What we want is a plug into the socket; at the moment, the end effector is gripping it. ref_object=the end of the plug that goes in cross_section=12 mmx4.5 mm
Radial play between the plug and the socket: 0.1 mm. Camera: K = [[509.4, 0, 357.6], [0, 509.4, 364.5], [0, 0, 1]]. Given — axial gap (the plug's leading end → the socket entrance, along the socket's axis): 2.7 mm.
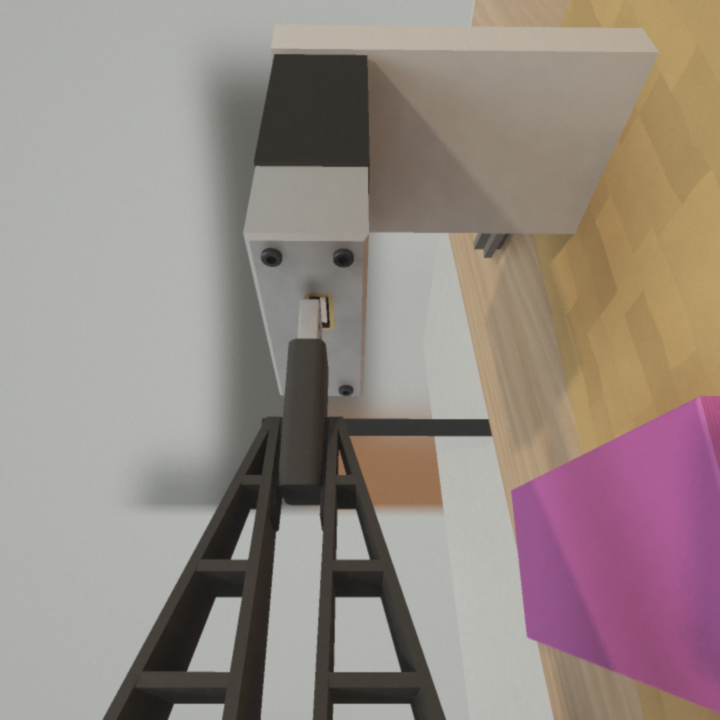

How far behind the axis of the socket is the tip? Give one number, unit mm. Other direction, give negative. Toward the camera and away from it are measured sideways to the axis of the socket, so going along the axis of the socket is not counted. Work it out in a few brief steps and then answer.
Tip at (311, 313), socket at (319, 312)
Gap along the axis ≈ 2.7 mm
Pushed straight in, it lands at (312, 305)
Its miss has a component of 7.0 px toward the viewer
Scale that way ≈ 2.61 px/mm
Offset = 7.0 / 2.61 = 2.7 mm
Answer: -2.7
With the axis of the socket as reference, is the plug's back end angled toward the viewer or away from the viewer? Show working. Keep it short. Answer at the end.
Tip at (311, 313)
30 mm back along its center line: (305, 428)
If it were straight, that would be at (304, 422)
The difference has a component of 5.8 px away from the viewer
At about 2.17 px/mm, that's 5.8 / 2.17 = 2.7 mm
Its back end leans asin(2.7 / 30) = 5° that way, so its tip points toward the viewer
Answer: Away
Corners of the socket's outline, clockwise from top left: (308, 296), (328, 296), (330, 327), (312, 327)
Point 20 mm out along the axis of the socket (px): (316, 379)
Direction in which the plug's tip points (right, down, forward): [0.00, -0.87, 0.49]
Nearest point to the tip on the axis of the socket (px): (319, 321)
